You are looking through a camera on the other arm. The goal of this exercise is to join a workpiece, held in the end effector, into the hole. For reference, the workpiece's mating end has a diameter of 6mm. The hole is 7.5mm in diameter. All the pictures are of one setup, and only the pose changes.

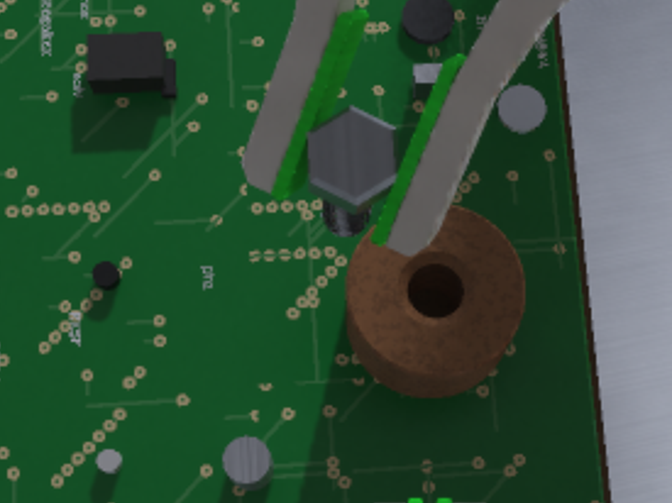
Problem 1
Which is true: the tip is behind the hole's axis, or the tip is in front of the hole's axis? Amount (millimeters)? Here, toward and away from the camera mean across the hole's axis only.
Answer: Behind, 4 mm
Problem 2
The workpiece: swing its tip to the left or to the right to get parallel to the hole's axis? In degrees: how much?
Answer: Right, 2°
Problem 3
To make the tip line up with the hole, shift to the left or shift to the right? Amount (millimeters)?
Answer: Right, 12 mm

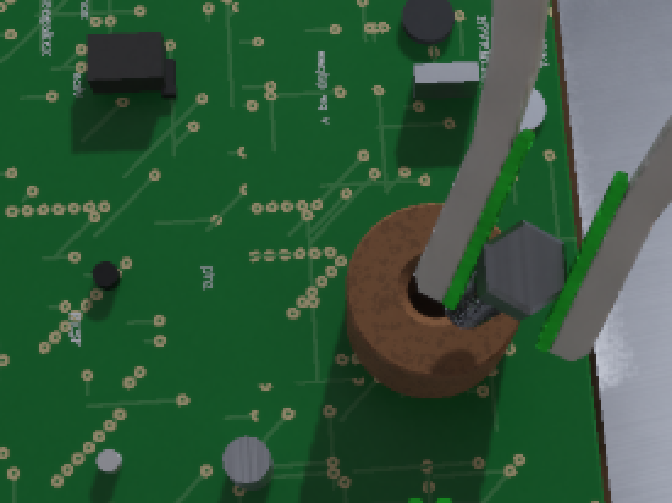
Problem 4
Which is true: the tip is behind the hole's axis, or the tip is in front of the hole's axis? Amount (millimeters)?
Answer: In front, 2 mm
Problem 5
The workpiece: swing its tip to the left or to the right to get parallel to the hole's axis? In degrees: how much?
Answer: Right, 11°
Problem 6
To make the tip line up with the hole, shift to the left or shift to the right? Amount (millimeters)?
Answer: Left, 4 mm

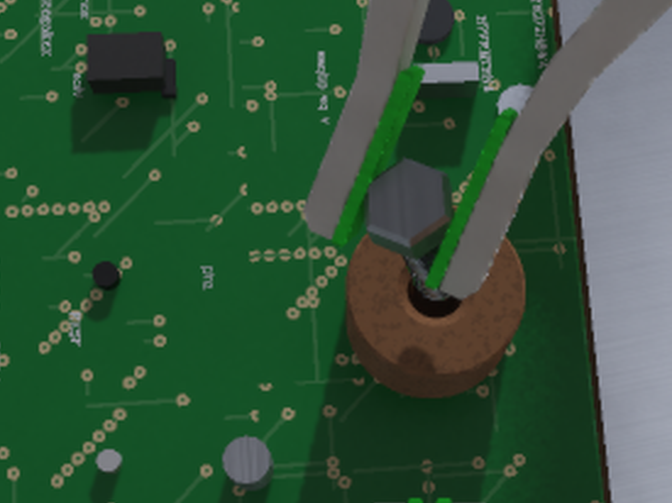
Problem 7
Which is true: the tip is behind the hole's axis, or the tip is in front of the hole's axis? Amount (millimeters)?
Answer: 0 mm
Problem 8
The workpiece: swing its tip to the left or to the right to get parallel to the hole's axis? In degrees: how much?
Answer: Left, 13°
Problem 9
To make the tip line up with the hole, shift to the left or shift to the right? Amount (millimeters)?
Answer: 0 mm

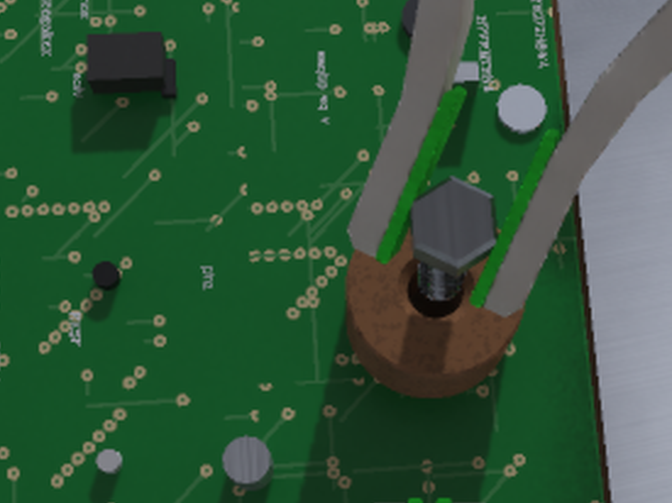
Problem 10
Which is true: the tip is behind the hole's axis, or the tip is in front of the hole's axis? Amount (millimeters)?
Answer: Behind, 1 mm
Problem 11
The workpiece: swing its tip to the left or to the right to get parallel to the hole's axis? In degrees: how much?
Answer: 0°
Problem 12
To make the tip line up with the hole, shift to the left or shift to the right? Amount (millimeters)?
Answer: 0 mm

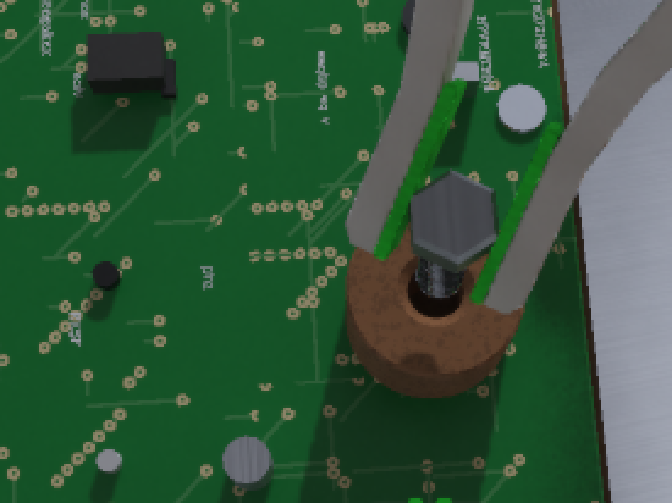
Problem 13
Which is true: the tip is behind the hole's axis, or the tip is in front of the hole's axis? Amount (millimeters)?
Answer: 0 mm
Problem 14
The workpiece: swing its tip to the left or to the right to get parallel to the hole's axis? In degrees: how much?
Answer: 0°
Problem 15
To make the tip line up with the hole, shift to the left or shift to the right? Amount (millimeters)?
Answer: 0 mm

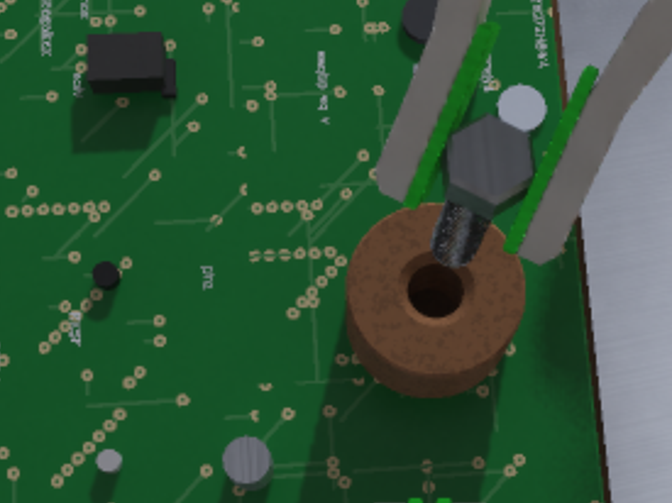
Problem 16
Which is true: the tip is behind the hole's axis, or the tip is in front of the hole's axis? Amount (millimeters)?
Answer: Behind, 3 mm
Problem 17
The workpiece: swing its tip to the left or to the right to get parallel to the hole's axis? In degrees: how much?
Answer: Right, 4°
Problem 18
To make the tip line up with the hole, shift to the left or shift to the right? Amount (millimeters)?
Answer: Left, 1 mm

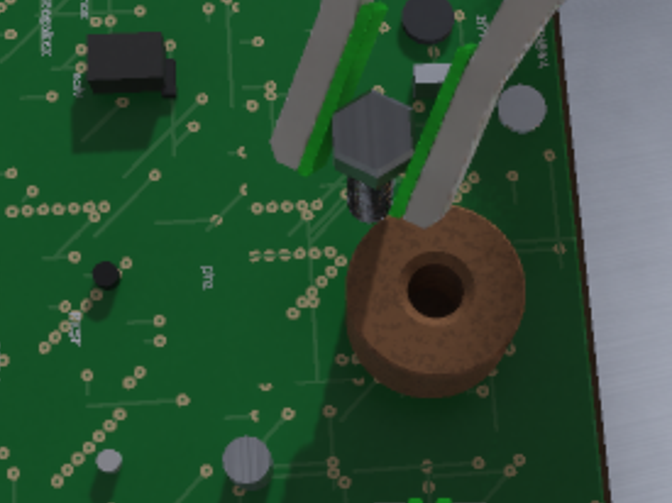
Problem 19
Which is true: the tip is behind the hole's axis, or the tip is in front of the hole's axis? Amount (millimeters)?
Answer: Behind, 10 mm
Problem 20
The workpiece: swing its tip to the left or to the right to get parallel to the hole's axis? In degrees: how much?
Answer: 0°
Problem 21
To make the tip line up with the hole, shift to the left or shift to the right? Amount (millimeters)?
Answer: Right, 10 mm
